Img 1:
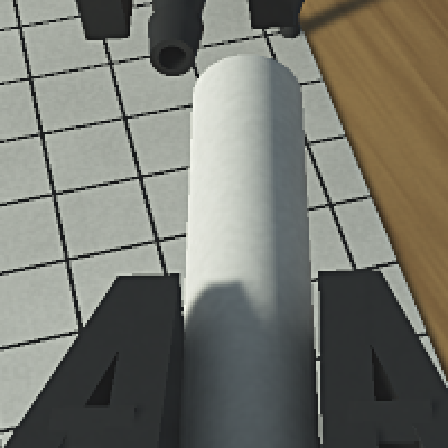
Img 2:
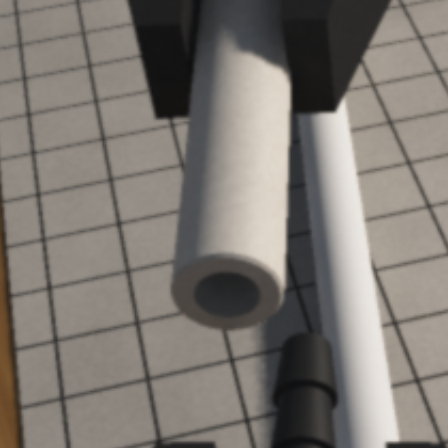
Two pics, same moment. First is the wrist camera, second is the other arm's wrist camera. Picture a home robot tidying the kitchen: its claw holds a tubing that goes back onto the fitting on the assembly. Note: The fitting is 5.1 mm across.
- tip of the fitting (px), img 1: [172, 58]
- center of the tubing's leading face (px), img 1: [247, 96]
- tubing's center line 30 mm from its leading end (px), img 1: [249, 369]
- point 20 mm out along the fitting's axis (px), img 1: [156, 206]
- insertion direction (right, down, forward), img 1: [-0.02, -0.50, 0.87]
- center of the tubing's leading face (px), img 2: [227, 295]
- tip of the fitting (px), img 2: [307, 348]
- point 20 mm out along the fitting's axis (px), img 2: [313, 166]
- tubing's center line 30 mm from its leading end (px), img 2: [243, 64]
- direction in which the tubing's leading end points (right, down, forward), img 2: [0.02, 0.65, -0.76]
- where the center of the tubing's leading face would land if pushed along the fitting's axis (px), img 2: [222, 352]
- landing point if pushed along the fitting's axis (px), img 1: [248, 57]
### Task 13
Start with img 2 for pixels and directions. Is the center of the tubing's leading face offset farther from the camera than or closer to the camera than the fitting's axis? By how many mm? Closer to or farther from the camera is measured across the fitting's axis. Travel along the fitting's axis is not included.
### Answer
farther, 1.0 mm
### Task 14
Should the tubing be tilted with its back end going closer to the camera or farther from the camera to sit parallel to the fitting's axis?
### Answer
closer
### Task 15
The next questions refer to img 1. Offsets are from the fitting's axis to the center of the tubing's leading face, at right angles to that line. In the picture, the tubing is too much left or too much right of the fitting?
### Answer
Too much right
